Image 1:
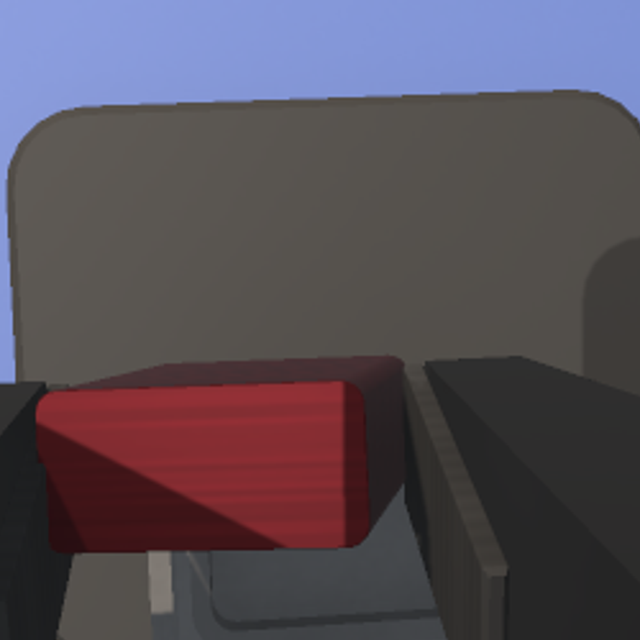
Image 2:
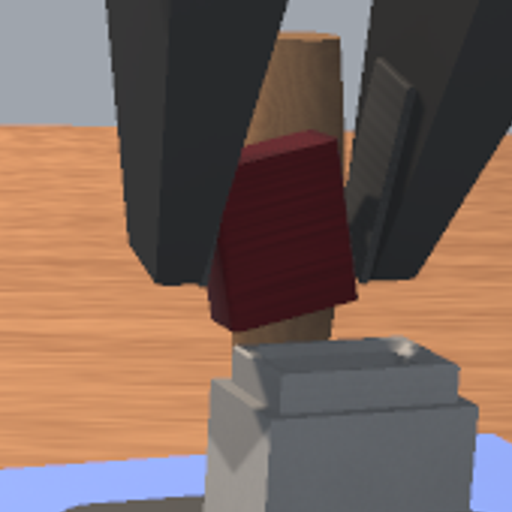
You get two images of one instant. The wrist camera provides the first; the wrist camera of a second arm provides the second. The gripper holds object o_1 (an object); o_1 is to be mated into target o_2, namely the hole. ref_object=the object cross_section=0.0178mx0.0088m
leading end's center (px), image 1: (280,423)
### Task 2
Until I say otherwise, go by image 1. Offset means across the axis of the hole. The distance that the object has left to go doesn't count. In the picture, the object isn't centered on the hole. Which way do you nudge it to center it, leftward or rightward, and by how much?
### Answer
Rightward, 4.3 mm
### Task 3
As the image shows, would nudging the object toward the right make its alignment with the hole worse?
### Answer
No
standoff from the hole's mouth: 3.5 mm
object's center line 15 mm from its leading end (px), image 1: (228,452)
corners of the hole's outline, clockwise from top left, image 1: (205,500), (468,484), (474,619), (211,637)
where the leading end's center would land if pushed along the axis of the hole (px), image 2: (282,335)
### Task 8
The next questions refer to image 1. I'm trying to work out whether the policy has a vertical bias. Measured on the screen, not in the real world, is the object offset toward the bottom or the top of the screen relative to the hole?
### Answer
Top
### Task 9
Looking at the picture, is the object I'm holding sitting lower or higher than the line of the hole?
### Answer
higher
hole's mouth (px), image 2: (345,354)
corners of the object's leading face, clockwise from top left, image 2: (208,318), (332,285), (361,299), (234,334)
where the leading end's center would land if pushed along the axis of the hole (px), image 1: (279,417)
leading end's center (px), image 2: (284,309)
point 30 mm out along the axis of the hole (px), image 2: (362,115)
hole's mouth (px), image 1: (341,560)
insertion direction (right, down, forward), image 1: [-0.09, -0.03, 1.00]
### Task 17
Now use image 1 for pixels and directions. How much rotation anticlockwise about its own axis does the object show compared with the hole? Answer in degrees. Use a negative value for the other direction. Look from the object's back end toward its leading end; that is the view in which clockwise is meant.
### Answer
0
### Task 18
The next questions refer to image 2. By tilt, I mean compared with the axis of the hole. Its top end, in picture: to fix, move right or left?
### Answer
right
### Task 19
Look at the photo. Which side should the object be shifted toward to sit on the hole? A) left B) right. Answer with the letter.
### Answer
B
